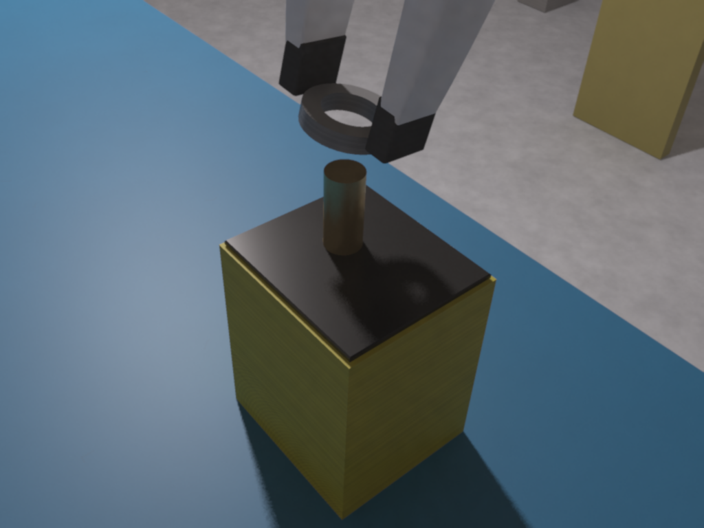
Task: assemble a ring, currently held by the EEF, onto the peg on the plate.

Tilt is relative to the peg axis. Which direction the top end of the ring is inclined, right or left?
It is inclined to the right.

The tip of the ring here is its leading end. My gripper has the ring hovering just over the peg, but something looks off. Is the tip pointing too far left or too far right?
Too far left.

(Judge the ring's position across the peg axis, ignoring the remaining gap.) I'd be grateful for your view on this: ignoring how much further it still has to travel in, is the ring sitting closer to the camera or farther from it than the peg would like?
farther

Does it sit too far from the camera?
Yes.

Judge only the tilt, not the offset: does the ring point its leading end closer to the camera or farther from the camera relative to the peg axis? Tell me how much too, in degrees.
0.4° closer

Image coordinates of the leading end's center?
(347, 126)

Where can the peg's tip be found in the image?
(345, 170)

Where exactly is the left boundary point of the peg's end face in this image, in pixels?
(323, 170)

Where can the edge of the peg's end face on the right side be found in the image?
(366, 171)

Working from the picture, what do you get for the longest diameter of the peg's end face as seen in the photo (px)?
43

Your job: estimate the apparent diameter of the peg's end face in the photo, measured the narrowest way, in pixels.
24

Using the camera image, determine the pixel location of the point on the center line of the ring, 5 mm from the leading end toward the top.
(350, 114)

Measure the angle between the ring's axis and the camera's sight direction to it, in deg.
60.2

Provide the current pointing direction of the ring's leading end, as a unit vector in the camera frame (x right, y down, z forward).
[-0.22, 0.74, 0.64]

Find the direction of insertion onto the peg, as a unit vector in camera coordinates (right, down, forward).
[-0.03, 0.75, 0.66]

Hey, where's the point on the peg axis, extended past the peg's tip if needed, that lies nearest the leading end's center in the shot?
(345, 151)

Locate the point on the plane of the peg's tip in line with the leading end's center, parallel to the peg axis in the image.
(346, 146)

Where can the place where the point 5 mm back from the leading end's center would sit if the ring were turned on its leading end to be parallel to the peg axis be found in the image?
(347, 114)
